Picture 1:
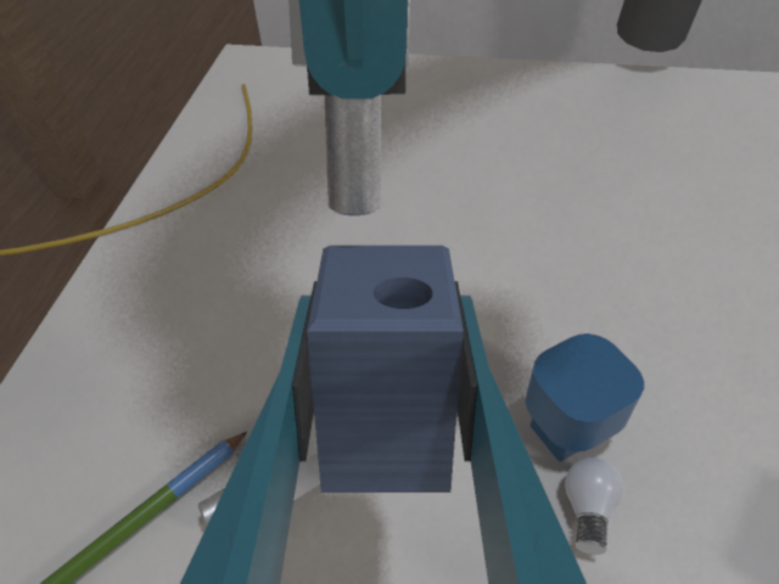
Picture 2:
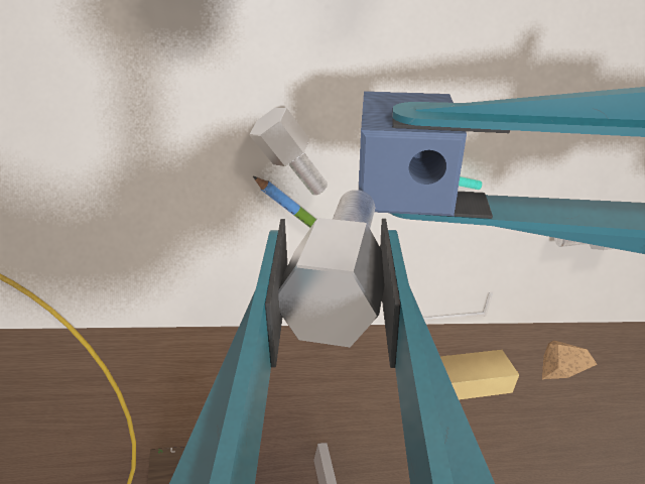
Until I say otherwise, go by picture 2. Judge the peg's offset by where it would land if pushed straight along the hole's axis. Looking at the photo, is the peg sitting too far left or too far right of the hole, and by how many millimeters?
Too far left, 25 mm
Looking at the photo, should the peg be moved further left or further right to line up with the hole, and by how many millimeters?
Further right, 25 mm
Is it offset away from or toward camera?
Away
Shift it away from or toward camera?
Toward
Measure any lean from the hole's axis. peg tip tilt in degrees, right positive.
6
